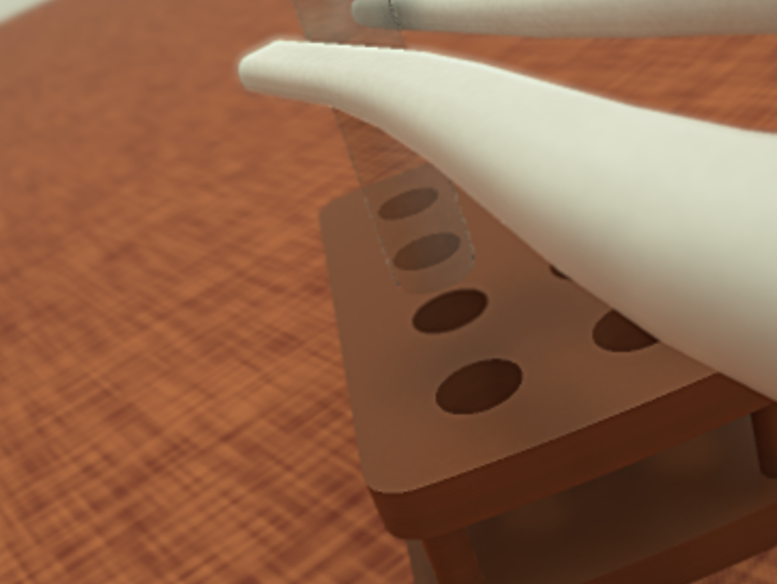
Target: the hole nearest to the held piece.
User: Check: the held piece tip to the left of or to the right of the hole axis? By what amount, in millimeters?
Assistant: 0.3 mm left

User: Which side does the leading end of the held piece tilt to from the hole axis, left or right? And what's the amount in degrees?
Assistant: 1° left

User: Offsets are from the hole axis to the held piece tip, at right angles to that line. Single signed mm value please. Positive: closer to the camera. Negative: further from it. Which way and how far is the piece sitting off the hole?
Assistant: -6.0

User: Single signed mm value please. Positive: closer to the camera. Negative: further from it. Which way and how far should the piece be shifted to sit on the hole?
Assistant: 6.0

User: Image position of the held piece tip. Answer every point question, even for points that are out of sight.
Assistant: (436, 273)

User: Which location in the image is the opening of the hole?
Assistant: (478, 386)

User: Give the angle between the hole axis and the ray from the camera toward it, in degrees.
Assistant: 57

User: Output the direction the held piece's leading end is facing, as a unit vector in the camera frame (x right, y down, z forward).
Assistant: [0.35, 0.91, 0.23]

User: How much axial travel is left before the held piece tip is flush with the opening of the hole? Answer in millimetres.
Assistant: 11.9 mm

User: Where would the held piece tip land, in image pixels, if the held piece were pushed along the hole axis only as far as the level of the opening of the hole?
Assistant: (467, 360)
